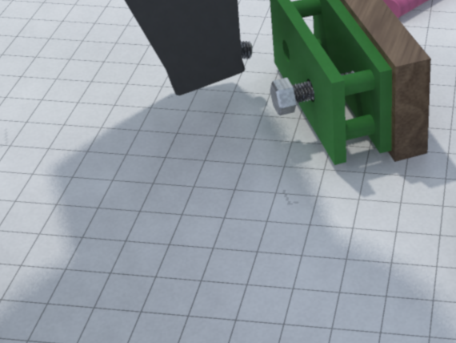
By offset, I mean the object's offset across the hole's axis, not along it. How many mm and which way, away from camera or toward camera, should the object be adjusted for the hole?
3.5 mm toward the camera.
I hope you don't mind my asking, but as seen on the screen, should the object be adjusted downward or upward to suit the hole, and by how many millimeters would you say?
Downward, 2.2 mm
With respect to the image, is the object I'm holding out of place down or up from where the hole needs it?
up
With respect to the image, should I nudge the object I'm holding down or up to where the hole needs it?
down
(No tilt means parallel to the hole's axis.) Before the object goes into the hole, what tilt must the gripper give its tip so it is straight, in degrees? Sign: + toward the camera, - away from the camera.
+9°
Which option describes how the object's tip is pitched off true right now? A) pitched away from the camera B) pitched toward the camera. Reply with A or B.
A
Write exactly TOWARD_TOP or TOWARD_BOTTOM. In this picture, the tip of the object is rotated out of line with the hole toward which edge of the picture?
TOWARD_BOTTOM
